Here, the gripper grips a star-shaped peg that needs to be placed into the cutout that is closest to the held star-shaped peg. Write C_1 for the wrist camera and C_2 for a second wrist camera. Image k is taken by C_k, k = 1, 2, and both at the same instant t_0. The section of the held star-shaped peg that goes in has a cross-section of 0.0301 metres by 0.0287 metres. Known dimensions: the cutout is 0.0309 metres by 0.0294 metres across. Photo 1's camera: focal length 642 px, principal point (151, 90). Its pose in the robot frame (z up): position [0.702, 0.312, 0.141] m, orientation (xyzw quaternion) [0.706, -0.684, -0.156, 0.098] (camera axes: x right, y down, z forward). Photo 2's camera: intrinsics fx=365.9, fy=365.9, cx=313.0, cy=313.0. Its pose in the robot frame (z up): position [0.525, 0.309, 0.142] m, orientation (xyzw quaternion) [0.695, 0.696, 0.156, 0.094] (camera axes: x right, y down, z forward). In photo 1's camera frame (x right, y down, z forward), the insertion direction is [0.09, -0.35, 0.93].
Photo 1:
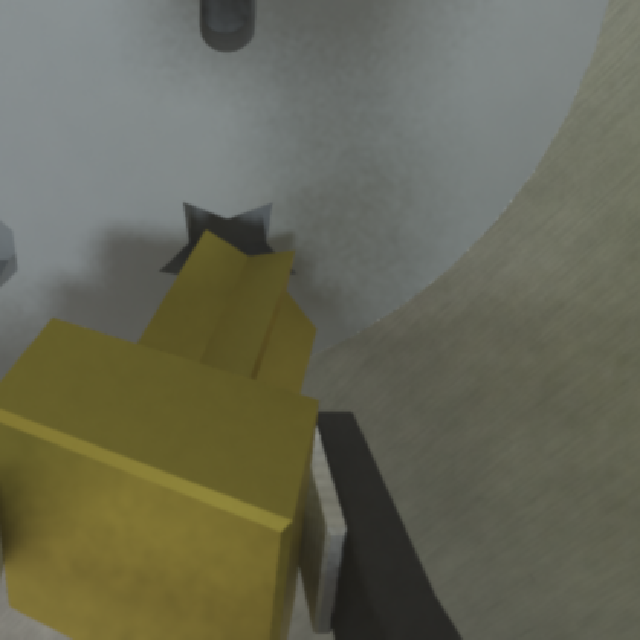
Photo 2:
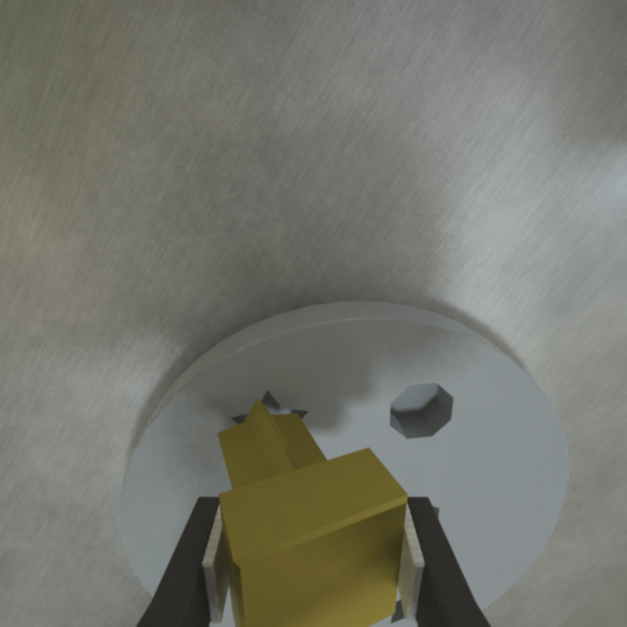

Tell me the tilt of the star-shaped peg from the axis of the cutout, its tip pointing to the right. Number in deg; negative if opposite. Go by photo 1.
18

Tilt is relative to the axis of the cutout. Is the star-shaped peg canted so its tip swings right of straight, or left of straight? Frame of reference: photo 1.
Right

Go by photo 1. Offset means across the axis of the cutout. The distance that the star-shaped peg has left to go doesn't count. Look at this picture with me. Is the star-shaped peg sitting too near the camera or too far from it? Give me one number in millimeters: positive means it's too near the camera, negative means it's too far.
-3 mm

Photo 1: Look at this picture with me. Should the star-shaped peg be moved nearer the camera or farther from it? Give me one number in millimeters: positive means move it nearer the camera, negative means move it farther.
+3 mm

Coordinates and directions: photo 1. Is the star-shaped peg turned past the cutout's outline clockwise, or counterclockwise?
clockwise

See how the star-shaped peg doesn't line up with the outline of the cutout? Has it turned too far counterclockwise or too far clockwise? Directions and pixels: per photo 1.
clockwise

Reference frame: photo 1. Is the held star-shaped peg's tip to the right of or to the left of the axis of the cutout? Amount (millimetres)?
right, 4 mm
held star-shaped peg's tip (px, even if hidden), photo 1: (247, 287)
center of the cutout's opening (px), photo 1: (227, 253)
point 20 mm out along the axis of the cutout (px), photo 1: (230, 314)
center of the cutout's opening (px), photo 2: (270, 425)
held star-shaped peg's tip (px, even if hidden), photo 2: (258, 432)
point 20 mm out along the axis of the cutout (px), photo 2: (269, 461)
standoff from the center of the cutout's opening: 8 mm
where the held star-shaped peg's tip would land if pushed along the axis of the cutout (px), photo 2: (259, 419)
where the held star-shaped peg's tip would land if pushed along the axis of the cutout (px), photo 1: (245, 265)
